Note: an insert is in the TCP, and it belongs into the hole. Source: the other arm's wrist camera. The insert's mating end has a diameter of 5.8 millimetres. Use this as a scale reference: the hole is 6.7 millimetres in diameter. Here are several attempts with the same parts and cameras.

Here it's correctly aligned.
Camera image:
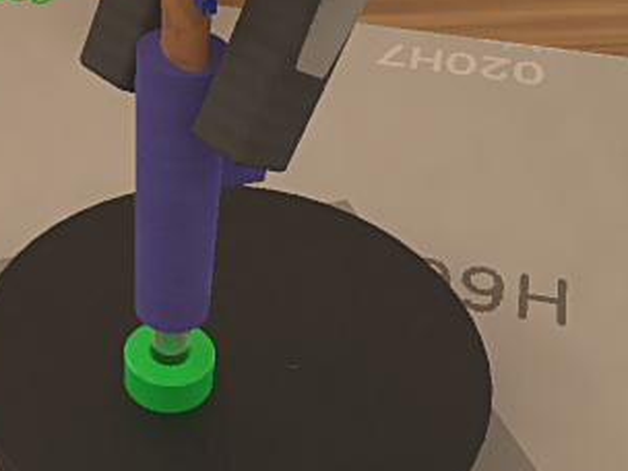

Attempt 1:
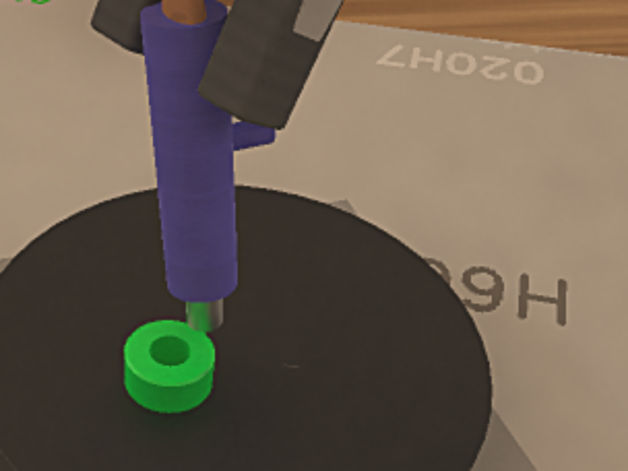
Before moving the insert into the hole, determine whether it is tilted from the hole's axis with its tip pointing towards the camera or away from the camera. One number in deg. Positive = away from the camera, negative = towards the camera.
-7.9
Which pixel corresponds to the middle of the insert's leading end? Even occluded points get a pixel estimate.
(205, 321)

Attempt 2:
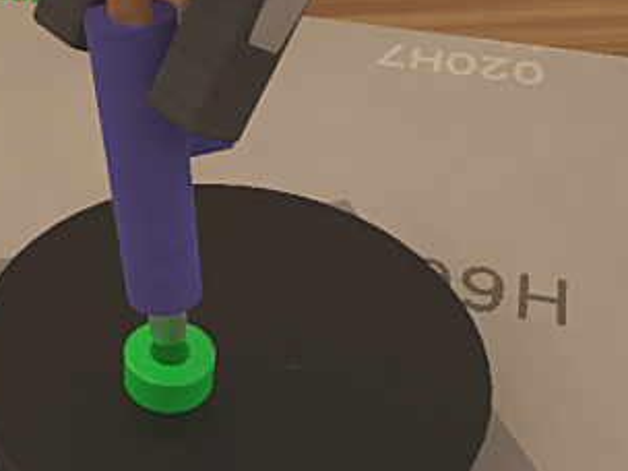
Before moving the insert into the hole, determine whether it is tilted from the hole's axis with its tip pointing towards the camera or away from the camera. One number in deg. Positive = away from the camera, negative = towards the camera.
-7.5
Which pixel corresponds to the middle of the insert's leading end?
(169, 334)
